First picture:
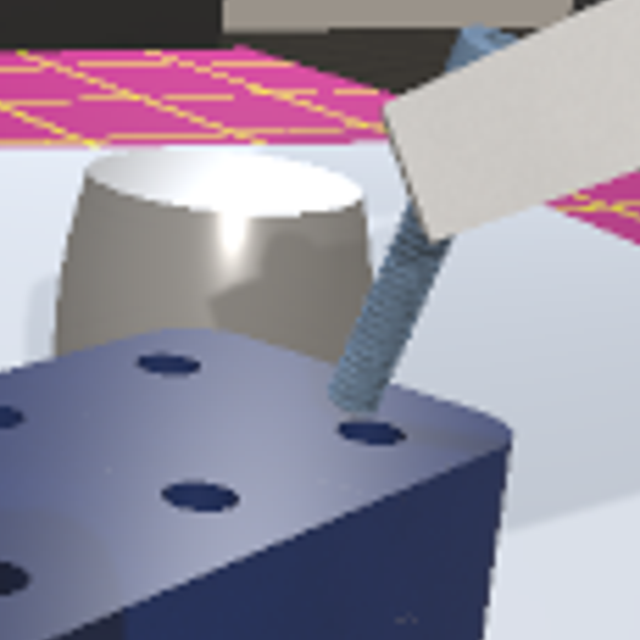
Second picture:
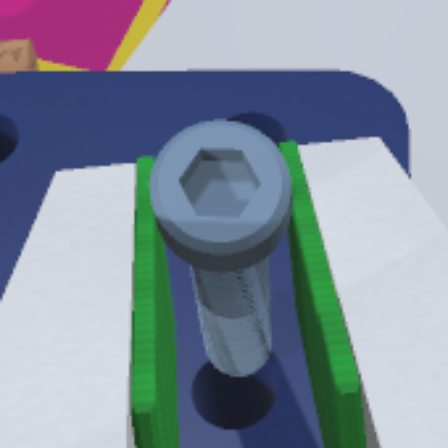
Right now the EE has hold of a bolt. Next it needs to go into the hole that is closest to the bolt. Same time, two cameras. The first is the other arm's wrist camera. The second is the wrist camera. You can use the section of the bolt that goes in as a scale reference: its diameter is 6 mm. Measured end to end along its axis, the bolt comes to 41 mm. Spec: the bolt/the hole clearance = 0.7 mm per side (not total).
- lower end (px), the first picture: (351, 401)
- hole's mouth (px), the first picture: (370, 432)
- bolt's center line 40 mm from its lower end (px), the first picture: (505, 49)
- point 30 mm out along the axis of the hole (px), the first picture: (403, 147)
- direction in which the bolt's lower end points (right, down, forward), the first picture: [-0.36, 0.80, 0.47]
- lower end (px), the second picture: (238, 344)
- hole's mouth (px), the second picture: (233, 390)
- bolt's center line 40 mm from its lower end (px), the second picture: (219, 185)
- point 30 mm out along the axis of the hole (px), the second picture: (196, 184)
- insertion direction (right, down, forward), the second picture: [0.16, 0.72, 0.68]
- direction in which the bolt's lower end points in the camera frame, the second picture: [0.12, 0.49, 0.86]
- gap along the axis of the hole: 2 mm
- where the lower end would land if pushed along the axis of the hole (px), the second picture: (241, 358)
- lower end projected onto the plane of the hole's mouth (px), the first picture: (349, 423)
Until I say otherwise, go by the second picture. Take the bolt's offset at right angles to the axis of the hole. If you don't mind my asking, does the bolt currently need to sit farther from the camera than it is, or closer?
closer
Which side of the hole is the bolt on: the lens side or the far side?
the far side
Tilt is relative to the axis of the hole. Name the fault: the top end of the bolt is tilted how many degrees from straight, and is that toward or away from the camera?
16.9 degrees toward the camera
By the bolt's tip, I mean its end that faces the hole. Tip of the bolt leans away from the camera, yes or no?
Yes
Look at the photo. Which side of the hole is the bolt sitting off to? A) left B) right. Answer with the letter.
B
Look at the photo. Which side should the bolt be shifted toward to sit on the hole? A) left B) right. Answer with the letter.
A
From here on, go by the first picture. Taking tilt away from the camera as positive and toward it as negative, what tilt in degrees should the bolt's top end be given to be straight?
+5.6°
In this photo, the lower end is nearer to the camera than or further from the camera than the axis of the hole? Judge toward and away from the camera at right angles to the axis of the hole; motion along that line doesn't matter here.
further
